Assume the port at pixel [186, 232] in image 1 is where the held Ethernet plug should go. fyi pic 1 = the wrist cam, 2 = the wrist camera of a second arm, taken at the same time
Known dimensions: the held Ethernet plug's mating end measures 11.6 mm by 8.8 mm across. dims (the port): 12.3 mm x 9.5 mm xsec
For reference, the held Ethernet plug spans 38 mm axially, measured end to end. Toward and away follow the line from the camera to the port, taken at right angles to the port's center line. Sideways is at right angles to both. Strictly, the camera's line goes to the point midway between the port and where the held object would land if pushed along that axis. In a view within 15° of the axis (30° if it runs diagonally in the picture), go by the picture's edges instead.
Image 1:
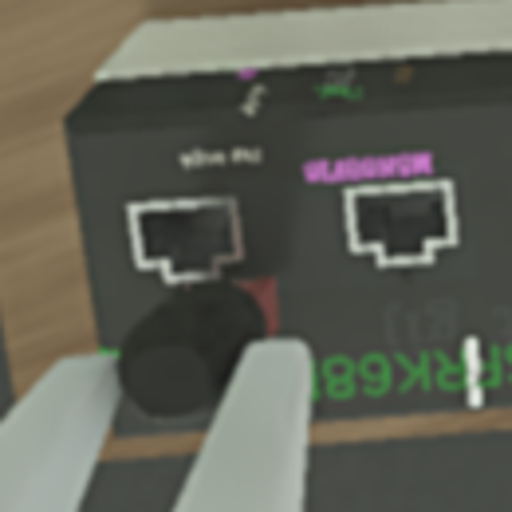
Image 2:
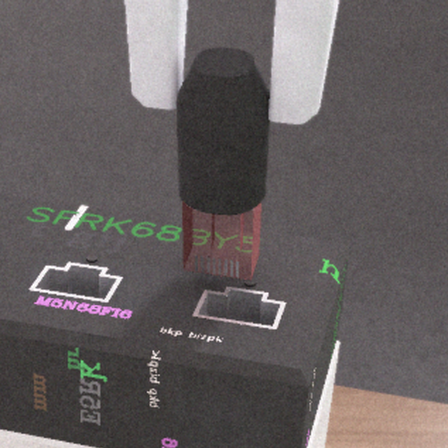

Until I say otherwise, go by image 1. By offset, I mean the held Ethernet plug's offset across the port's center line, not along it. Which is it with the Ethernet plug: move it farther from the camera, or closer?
Move it closer to the camera, 5.8 mm.

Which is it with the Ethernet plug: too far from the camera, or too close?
Too far from the camera, 5.8 mm.

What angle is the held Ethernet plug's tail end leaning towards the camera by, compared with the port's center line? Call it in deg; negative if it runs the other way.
11

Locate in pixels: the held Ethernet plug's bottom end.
[233, 304]

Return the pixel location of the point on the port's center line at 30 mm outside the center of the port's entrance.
[135, 332]

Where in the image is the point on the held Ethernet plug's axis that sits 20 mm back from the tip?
[202, 341]

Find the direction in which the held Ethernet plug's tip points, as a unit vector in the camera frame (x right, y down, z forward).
[-0.03, -0.07, 1.00]

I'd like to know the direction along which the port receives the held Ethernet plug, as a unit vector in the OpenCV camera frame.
[-0.04, -0.27, 0.96]

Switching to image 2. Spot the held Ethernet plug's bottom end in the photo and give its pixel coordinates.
[221, 263]

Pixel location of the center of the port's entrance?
[239, 309]

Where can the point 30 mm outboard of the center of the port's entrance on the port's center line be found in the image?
[253, 135]

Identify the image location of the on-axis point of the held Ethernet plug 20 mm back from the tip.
[222, 166]

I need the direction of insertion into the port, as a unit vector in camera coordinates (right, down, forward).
[0.00, 0.80, 0.60]

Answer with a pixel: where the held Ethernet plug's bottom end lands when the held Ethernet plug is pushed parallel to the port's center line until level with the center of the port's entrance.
[220, 276]

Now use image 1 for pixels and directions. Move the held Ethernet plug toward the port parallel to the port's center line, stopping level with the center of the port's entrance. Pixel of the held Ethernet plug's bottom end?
[236, 297]
